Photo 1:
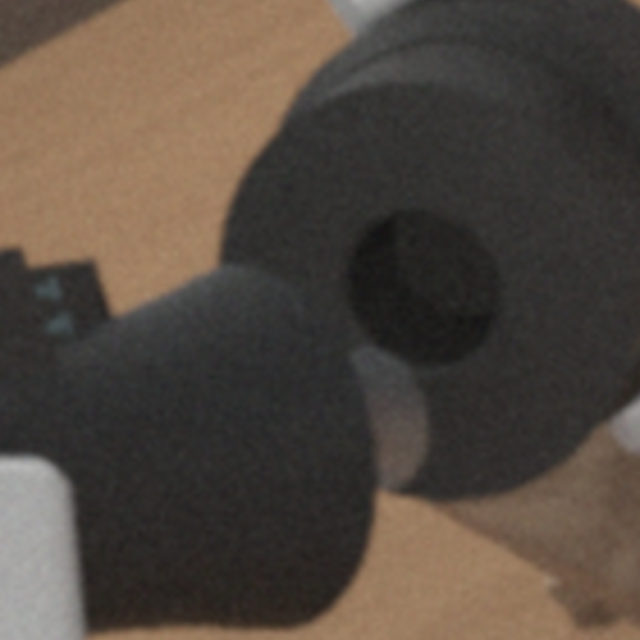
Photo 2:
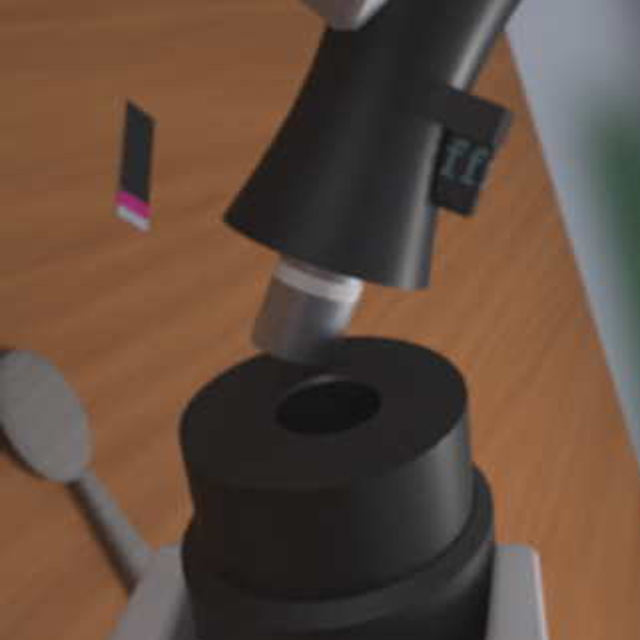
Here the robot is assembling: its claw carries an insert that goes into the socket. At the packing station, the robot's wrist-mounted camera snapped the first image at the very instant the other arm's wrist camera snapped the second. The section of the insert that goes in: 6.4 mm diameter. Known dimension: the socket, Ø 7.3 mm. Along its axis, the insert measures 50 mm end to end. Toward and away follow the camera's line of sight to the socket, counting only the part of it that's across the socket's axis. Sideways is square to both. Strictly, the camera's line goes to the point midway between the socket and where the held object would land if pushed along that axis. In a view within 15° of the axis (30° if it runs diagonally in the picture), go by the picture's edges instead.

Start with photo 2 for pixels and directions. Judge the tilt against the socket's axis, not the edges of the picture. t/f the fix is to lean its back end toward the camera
true
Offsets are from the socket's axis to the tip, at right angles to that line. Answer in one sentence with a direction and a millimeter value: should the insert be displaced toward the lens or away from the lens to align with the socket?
It should be displaced 5 mm toward the lens.
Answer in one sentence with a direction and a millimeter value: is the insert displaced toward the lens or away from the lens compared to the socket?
It is displaced 5 mm away from the lens.
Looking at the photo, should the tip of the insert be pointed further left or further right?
It should be pointed further right.
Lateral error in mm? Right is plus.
-2 mm
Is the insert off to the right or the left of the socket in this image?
The left
